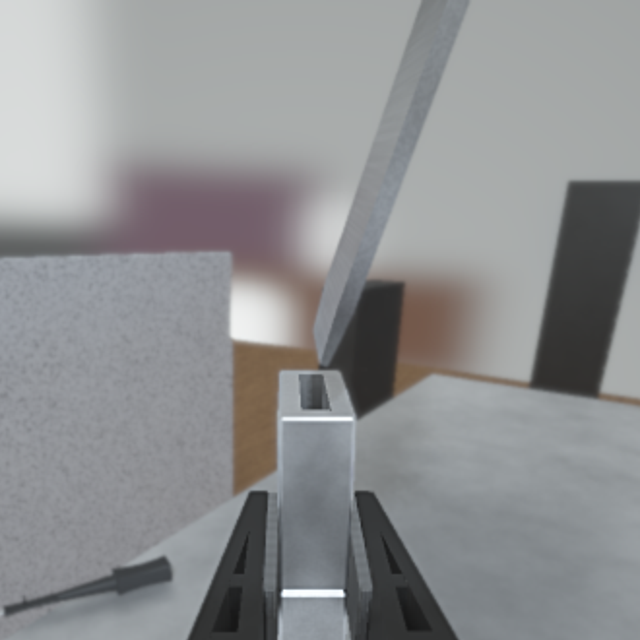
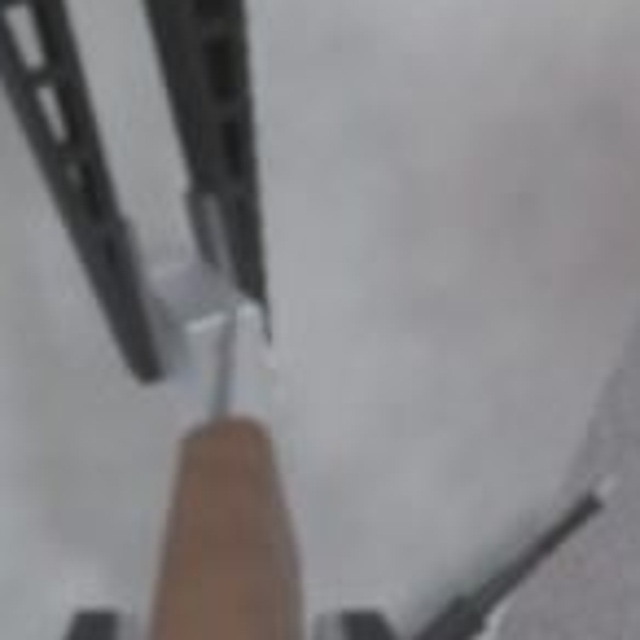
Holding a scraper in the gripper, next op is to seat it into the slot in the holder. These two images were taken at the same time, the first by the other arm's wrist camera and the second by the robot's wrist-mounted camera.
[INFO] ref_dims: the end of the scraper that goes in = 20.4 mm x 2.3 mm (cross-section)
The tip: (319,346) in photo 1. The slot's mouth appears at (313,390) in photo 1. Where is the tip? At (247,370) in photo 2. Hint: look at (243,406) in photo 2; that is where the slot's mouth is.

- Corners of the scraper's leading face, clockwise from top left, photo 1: (312,330), (319,332), (327,367), (319,364)
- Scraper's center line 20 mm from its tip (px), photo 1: (367,211)
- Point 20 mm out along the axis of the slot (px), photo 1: (315,269)
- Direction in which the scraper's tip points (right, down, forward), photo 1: [-0.32, 0.85, 0.43]
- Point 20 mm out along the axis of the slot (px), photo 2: (285,451)
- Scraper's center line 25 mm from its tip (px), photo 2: (245,429)
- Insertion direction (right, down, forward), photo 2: [-0.26, -0.43, 0.87]
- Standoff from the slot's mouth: 9 mm
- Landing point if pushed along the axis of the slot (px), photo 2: (228,352)
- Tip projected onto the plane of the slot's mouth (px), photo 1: (318,406)

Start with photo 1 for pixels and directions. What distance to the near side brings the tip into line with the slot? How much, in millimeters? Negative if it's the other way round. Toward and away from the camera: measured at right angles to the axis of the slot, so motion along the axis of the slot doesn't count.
-9

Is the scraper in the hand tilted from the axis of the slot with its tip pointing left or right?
Left

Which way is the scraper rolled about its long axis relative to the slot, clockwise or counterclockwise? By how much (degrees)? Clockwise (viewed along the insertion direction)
Counterclockwise, 2°

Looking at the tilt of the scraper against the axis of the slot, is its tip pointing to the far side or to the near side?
Far side

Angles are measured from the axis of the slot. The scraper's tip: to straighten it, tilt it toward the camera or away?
Toward, by 4°.

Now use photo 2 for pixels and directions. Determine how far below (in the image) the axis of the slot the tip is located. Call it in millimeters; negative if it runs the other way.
-9
